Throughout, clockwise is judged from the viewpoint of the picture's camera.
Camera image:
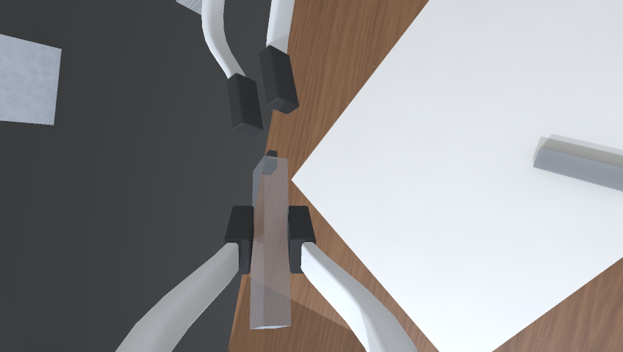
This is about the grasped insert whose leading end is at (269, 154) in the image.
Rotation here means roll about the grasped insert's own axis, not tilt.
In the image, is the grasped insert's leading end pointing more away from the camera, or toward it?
Away
